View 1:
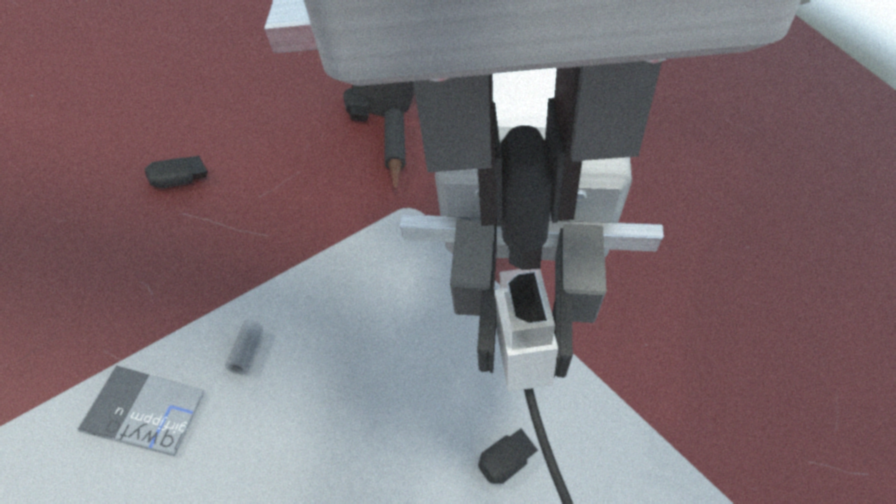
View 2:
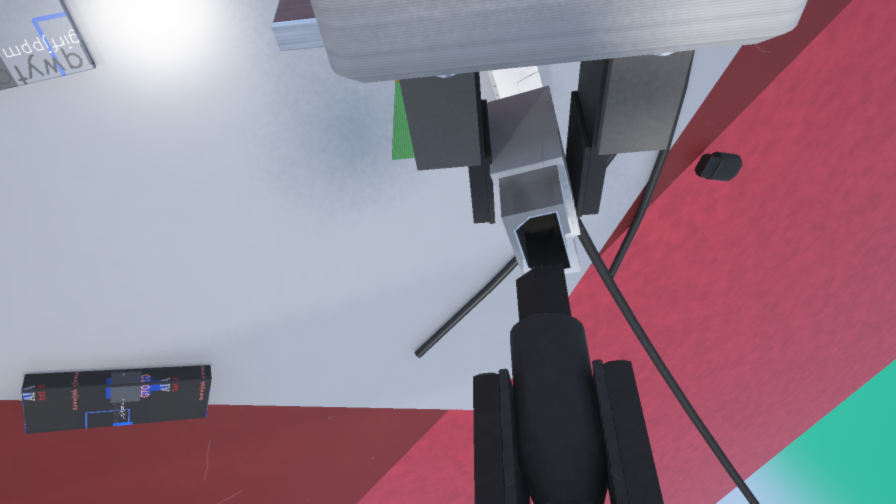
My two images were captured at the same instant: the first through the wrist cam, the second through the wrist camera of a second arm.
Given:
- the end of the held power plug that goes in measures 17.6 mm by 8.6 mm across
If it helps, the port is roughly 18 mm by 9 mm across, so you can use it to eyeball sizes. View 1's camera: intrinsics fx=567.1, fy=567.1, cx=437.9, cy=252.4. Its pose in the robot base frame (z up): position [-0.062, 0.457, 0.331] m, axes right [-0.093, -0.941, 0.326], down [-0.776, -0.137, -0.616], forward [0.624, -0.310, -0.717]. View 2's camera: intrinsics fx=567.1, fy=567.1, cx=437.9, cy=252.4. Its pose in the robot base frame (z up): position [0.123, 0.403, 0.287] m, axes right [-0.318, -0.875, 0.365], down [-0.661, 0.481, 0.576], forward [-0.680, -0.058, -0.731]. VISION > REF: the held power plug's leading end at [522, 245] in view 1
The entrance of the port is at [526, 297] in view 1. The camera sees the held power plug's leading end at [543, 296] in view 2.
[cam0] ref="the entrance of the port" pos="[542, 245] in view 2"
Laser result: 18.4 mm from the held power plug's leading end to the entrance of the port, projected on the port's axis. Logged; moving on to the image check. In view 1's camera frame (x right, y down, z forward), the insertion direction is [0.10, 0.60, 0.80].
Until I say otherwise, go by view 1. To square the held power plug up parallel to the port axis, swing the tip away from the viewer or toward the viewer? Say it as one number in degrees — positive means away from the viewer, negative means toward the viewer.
0
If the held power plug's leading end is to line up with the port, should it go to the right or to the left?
right
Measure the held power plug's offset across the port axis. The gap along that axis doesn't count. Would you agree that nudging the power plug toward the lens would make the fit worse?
No
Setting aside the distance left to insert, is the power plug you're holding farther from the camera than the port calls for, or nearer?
Farther
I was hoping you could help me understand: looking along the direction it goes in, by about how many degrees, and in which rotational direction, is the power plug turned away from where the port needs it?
6° clockwise
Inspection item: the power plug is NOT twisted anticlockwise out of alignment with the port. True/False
True
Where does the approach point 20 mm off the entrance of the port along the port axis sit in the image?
[528, 259]
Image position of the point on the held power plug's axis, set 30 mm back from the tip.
[524, 172]
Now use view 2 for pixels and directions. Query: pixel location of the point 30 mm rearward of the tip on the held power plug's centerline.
[562, 454]
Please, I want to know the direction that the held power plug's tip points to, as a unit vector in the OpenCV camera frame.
[0.03, -0.74, 0.67]
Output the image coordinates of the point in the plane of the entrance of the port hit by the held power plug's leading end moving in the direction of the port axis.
[534, 226]
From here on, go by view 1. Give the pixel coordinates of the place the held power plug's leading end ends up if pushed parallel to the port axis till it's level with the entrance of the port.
[520, 281]
